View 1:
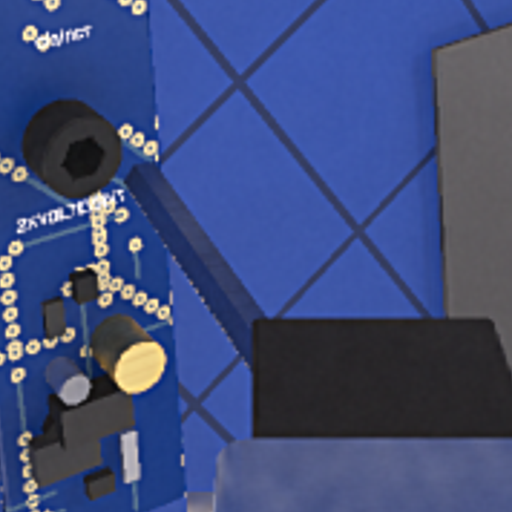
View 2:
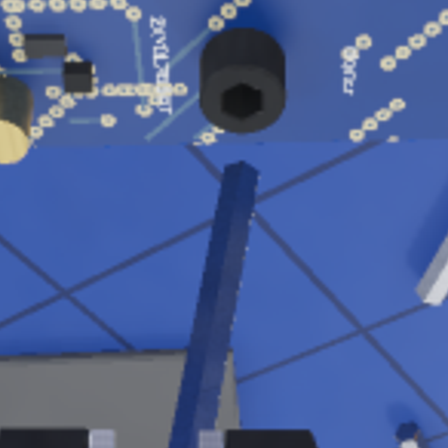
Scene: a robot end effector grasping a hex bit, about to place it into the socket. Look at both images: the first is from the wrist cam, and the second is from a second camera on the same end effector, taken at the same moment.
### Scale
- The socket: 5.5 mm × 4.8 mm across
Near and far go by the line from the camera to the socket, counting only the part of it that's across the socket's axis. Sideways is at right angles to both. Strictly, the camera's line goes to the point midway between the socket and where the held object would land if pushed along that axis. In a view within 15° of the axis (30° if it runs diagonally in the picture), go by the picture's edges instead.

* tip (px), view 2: (241, 175)
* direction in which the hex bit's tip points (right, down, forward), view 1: [-0.41, -0.38, 0.83]
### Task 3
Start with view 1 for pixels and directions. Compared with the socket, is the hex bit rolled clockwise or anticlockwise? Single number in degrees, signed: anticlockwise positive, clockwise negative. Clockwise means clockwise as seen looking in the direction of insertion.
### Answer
-7
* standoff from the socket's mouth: 8 mm
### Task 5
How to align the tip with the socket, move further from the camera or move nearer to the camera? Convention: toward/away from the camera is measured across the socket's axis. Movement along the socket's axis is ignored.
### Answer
nearer
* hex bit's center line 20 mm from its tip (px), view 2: (218, 295)
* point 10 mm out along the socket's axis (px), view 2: (242, 164)
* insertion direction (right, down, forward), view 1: [-0.50, -0.25, 0.83]
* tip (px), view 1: (141, 177)
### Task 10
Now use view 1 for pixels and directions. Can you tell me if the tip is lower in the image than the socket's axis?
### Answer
no
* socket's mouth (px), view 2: (242, 102)
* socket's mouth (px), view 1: (84, 159)
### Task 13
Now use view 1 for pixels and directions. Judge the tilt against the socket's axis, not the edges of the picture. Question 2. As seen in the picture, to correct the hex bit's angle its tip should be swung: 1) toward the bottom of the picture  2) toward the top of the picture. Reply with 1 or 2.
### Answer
1
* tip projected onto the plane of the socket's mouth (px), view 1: (112, 152)
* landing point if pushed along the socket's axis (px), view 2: (241, 126)
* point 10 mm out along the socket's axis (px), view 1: (120, 191)
